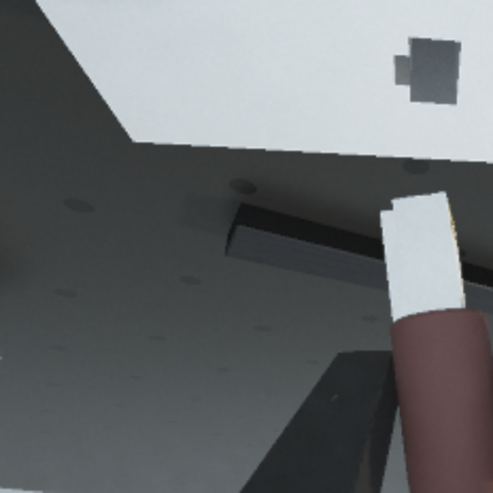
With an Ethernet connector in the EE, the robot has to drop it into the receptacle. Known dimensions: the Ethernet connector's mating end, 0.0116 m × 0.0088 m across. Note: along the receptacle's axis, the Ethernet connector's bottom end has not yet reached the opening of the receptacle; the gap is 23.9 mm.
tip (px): [425, 212]
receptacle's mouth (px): [434, 73]
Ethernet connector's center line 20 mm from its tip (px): [444, 359]
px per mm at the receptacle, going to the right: 6.9
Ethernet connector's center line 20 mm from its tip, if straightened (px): [424, 354]
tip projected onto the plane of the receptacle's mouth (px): [426, 72]

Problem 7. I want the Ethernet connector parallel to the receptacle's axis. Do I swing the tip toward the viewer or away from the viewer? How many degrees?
10° away

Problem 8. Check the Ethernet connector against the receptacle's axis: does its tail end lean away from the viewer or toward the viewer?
away

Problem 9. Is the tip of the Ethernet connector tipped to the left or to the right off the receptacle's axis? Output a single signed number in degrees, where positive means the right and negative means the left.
-7

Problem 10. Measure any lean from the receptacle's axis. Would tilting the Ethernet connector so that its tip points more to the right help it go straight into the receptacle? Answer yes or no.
yes

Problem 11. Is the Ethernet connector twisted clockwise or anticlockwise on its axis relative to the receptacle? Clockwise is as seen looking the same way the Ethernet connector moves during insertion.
anticlockwise

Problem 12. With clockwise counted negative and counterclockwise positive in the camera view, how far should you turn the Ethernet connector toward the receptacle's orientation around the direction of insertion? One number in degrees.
-9°
